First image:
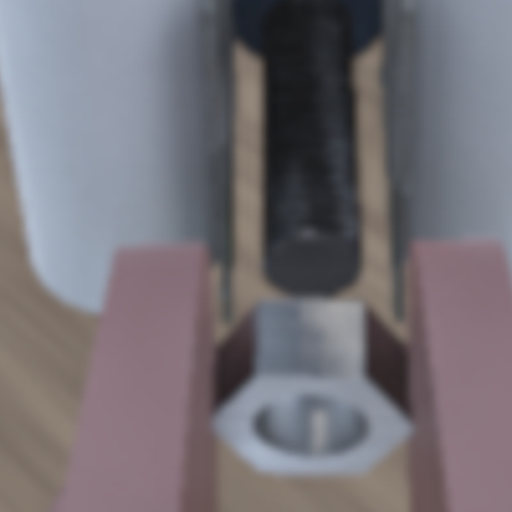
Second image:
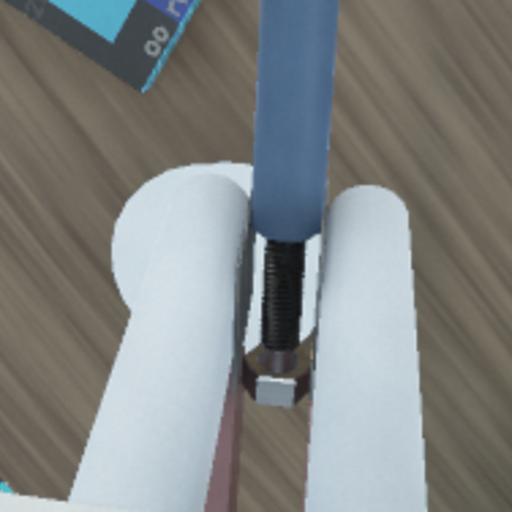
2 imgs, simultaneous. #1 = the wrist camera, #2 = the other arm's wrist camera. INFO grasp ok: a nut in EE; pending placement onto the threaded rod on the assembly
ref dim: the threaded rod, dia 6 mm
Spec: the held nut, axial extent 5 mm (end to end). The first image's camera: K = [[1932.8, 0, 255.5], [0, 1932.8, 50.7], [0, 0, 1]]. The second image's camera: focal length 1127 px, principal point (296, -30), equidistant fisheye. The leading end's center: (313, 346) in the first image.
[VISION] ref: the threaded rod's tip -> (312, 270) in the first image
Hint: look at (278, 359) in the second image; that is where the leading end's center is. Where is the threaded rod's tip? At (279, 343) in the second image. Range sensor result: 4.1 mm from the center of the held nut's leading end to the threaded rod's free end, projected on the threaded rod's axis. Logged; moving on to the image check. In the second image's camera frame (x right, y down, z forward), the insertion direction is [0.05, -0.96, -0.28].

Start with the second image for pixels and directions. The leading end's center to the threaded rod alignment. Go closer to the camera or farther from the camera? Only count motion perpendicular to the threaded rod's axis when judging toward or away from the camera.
Closer
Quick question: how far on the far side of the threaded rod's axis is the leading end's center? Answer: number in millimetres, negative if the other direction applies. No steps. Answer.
1.4
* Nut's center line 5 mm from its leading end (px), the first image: (311, 425)
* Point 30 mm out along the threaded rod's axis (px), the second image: (270, 490)
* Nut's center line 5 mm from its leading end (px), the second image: (276, 384)
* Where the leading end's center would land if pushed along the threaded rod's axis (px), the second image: (280, 337)
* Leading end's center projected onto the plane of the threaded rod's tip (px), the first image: (312, 286)
